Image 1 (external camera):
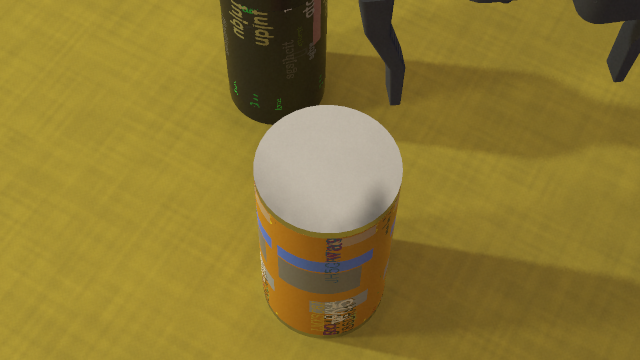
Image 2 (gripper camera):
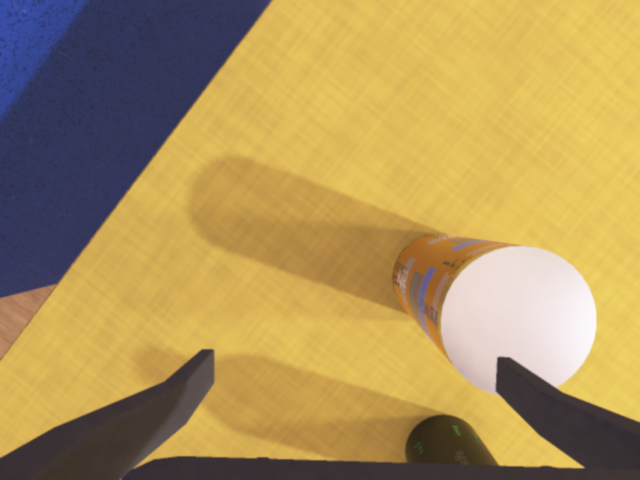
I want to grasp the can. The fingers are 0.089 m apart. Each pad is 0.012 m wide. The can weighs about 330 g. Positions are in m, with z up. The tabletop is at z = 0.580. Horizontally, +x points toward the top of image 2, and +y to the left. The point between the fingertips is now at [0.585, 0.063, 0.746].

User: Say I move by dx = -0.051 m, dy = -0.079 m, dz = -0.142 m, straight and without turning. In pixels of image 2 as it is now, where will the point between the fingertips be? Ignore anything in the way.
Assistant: [453, 361]

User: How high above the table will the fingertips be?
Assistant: 0.024 m

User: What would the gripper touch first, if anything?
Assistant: The can

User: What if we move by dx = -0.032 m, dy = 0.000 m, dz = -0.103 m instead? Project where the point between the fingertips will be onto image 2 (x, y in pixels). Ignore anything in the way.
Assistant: [341, 353]

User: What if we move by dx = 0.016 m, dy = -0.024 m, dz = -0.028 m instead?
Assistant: [410, 302]

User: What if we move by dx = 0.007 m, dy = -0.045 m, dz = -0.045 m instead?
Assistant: [451, 312]

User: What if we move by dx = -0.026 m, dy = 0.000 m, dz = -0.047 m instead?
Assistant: [346, 384]
